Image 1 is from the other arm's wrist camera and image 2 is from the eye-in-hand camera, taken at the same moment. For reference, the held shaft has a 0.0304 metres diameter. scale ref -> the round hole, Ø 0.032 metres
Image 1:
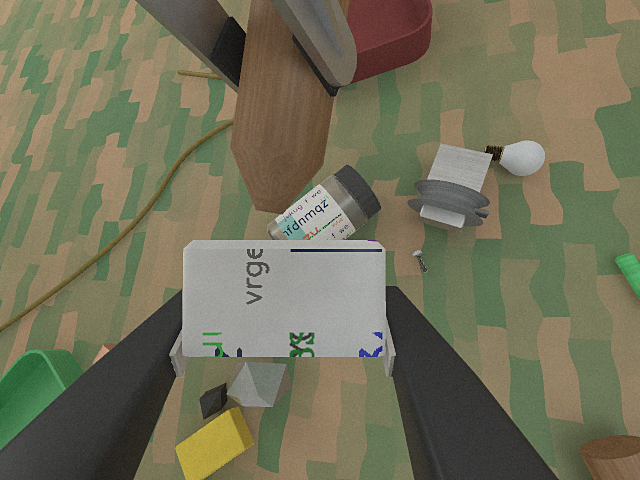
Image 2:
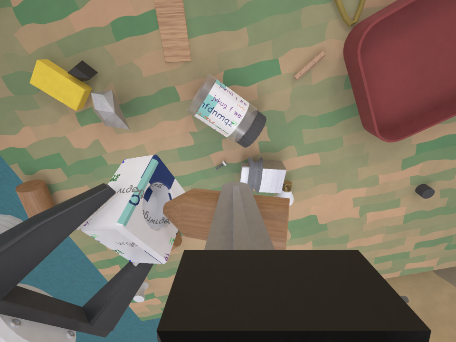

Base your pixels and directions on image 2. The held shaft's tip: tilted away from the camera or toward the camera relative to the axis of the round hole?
Toward
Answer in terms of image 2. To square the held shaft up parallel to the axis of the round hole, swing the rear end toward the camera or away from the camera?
Toward
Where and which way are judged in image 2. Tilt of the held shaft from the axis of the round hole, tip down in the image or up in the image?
Up
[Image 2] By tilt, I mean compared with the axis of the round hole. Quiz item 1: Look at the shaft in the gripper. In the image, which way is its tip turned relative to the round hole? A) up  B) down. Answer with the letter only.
A
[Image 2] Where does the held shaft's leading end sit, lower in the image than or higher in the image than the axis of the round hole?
Lower
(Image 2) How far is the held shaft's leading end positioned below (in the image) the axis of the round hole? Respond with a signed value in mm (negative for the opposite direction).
2.5
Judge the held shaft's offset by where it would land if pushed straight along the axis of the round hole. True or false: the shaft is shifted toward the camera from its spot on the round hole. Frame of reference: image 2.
True
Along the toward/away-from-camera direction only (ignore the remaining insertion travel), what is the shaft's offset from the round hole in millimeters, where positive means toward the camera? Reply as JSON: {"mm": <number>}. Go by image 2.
{"mm": 6.1}
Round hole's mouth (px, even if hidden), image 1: [281, 242]
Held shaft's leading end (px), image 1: [269, 212]
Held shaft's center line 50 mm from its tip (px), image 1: [292, 58]
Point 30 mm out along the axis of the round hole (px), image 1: [282, 157]
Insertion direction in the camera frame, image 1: [0.00, 1.00, -0.03]
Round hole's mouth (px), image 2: [160, 205]
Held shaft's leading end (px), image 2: [166, 208]
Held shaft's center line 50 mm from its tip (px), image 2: [241, 219]
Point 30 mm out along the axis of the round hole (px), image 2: [198, 203]
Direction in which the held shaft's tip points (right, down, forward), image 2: [-0.96, -0.08, 0.28]
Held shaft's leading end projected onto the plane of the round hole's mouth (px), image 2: [154, 209]
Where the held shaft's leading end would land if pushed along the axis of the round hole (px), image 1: [269, 242]
